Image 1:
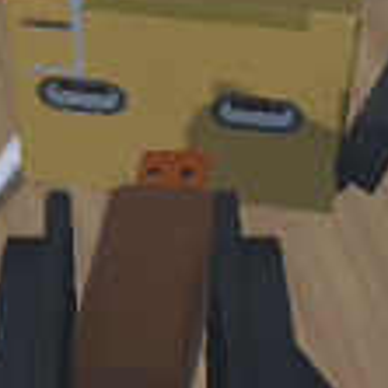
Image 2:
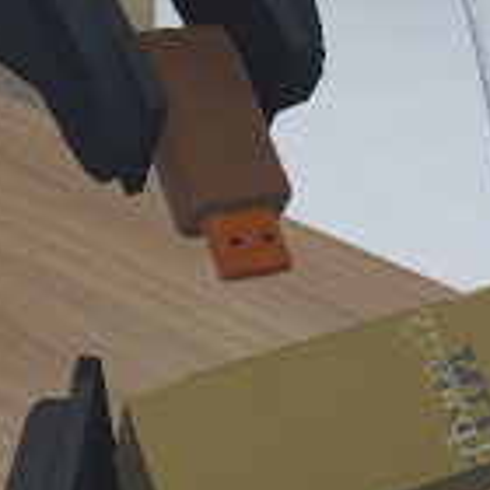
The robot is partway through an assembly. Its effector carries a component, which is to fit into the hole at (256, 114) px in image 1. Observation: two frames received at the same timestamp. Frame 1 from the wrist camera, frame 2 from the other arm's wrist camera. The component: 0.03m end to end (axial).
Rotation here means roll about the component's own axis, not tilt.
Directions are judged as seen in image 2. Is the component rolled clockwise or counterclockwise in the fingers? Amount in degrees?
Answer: Clockwise, 12 degrees
